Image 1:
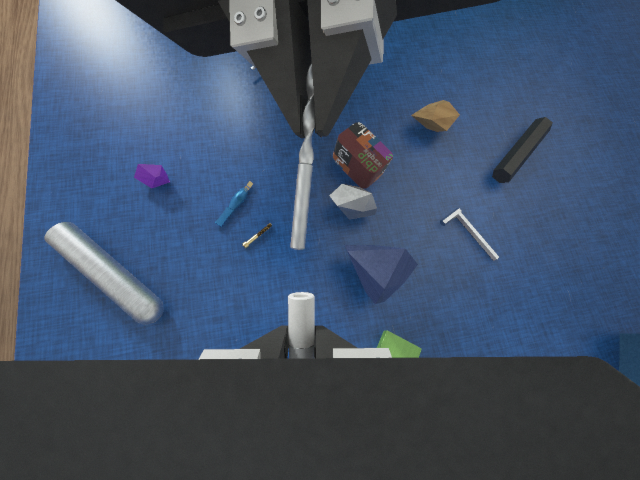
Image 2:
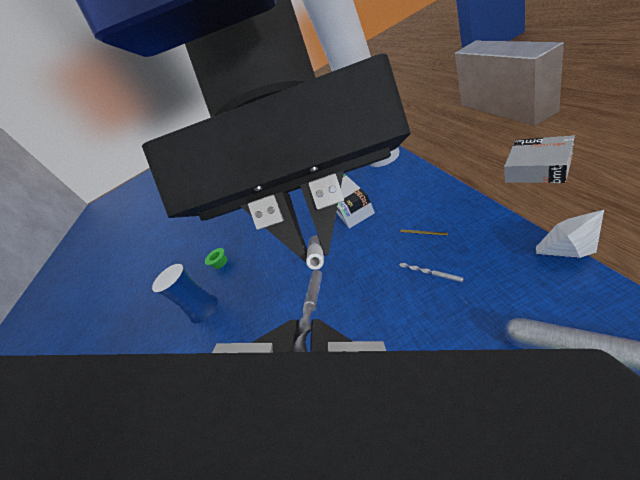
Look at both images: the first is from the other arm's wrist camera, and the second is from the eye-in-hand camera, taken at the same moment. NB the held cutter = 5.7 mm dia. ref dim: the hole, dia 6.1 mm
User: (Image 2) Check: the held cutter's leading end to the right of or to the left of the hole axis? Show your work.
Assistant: Leading end at (317, 274), hole at (314, 262)
Gap along the axis ≈ 18.3 mm
Pushed straight in, it lands at (317, 261)
Its miss has a component of 2.2 px to the right
Scale that way ≈ 1.65 px/mm
Offset = 2.2 / 1.65 = 1.3 mm
Answer: right

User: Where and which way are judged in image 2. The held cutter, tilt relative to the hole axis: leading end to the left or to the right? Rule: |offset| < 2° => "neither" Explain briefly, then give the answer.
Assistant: Leading end at (317, 274)
50 mm back along its center line: (304, 331)
If it were straight, that would be at (316, 326)
The difference has a component of 11.9 px to the left
At about 2.53 px/mm, that's 11.9 / 2.53 = 4.7 mm
Its back end leans asin(4.7 / 50) = 5° that way, so its leading end points to the right
Answer: right

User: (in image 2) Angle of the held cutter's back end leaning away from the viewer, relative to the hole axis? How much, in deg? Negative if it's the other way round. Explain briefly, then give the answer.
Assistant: If it were straight, the held cutter would be seen about 24° from end-on
It's seen about 27° from end-on
Its back end leans 27 - 24 = 3° away from the viewer, so its leading end points toward the viewer
Answer: 3

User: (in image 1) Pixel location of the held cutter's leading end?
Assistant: (297, 249)

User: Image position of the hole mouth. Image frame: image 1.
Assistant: (301, 295)

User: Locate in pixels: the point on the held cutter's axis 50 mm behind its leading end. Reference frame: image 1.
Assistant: (309, 119)

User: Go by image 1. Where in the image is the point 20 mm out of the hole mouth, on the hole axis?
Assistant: (300, 244)

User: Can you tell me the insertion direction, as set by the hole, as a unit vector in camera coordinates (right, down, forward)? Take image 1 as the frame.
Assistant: [0.00, 1.00, 0.08]

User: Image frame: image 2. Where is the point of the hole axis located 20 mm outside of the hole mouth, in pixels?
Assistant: (314, 275)

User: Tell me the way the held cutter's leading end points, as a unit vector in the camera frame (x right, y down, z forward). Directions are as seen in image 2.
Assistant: [0.09, -0.35, 0.93]

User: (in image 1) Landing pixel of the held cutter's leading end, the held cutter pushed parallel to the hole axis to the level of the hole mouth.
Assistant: (297, 295)
